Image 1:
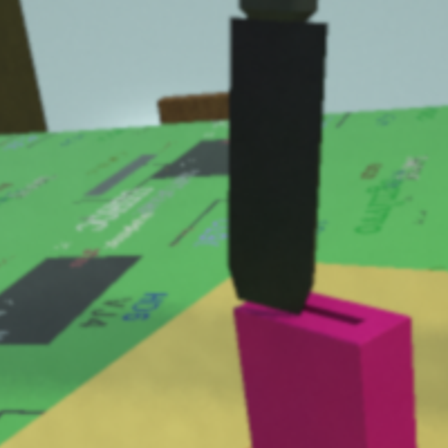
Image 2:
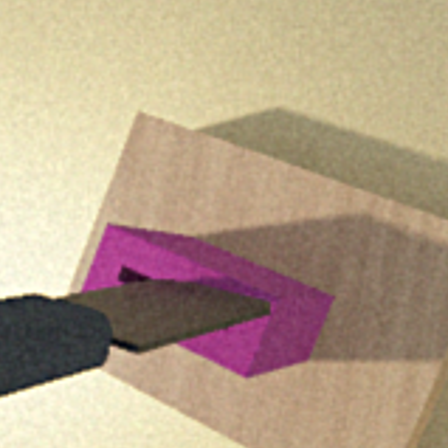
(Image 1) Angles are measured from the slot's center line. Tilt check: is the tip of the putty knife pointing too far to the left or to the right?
left

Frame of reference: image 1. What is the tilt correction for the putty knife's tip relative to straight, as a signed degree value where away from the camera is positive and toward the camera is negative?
+2°

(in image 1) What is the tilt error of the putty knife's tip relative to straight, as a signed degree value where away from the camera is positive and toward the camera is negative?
-2°

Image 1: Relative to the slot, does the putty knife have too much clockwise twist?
No.

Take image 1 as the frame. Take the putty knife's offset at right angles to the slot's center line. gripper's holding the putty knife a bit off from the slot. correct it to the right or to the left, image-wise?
to the right

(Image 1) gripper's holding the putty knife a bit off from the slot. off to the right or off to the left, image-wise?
to the left

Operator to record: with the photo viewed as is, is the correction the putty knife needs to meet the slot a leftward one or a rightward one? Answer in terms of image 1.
Rightward

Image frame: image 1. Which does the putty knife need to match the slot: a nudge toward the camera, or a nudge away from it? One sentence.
It needs a nudge toward the camera.

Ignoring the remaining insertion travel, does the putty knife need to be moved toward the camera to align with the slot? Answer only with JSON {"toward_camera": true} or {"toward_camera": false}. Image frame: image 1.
{"toward_camera": true}
